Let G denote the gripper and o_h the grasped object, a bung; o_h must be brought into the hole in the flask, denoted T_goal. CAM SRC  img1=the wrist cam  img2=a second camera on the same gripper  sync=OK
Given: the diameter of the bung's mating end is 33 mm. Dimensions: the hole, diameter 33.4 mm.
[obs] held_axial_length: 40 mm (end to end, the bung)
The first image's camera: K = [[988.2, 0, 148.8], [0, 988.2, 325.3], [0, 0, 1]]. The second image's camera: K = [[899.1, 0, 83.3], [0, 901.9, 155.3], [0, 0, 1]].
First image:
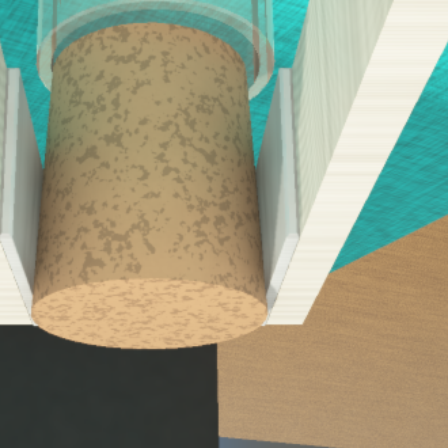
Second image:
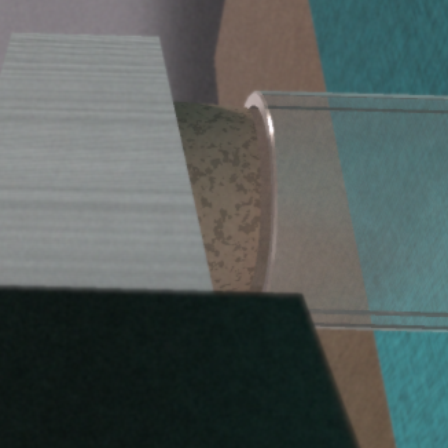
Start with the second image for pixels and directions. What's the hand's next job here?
Move the bung 0.9 mm down in the image. Then slide it straight in.
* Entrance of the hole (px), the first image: x=155, y=70
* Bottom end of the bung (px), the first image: x=149, y=78
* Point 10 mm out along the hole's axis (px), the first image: x=155, y=127
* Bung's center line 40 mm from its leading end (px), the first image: x=149, y=317
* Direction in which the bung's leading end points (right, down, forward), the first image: [0.00, -0.96, 0.29]
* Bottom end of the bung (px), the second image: x=241, y=202
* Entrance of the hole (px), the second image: x=249, y=207
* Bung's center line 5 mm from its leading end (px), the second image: x=211, y=201
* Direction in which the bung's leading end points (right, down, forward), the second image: [1.00, 0.03, 0.00]
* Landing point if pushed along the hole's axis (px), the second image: x=250, y=202
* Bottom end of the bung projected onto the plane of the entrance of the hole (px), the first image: x=149, y=70
